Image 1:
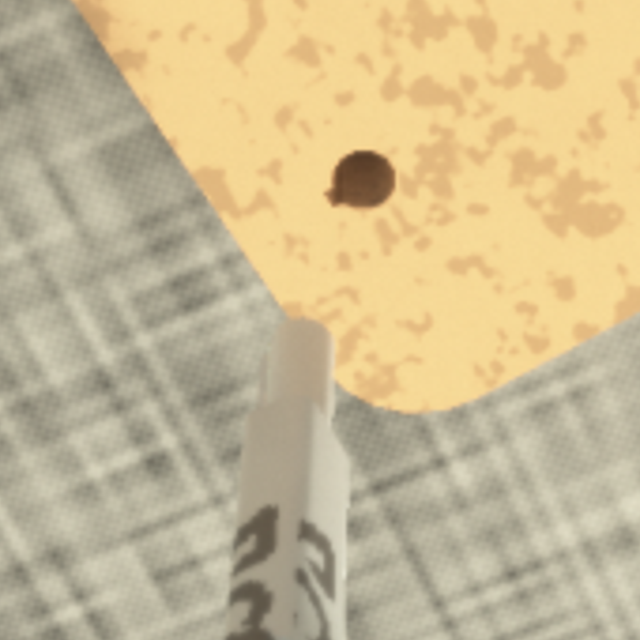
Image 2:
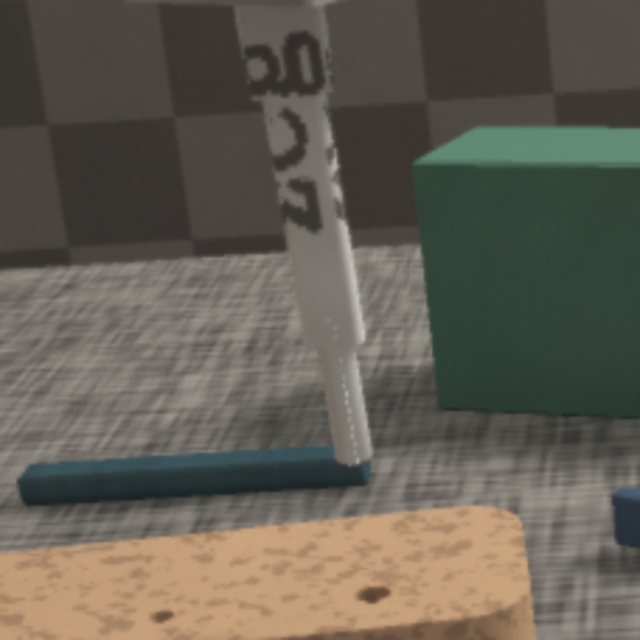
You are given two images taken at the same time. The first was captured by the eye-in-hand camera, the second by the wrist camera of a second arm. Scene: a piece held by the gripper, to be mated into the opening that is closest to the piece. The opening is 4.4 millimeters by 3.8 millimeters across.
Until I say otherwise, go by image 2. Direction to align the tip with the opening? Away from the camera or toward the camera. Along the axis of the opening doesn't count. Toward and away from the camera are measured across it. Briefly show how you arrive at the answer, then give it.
Image 2: tip at (354,457), opening at (372,593)
Image 1: tip at (302,345), opening at (363,180)
Let g be the gap along the axis, d the offset away from image 2's camera, and s the offset to the right in image 2
s ≈ -0.1 mm
In image 2 it looks 13.6 mm out along the axis: 0.92 g + 0.39 d = 13.6
In image 1 it looks -3.7 mm across the axis (right is positive): 0.84 d + 0.54 s = -3.7
Solving: g = 16.6 mm, d = -4.3 mm
Final answer: Away
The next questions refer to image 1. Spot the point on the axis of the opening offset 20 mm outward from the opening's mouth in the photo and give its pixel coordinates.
(369,334)
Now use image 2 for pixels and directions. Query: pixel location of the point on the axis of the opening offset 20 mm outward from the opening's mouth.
(350,411)
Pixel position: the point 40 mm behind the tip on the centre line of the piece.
(287,54)
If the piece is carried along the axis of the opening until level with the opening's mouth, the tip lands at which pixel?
(373,610)
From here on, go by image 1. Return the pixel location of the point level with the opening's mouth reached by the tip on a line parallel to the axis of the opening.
(303,216)
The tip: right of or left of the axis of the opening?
Left
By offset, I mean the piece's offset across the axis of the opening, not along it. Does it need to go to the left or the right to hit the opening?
right
